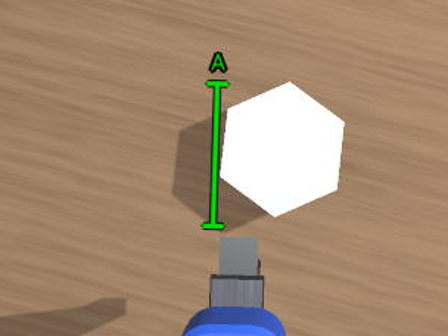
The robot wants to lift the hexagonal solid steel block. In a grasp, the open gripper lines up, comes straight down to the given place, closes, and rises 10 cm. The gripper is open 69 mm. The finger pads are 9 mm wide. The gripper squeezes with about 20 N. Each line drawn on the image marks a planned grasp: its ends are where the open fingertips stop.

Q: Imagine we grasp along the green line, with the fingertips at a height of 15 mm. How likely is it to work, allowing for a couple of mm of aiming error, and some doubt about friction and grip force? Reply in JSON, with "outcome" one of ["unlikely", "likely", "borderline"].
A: {"outcome": "unlikely"}
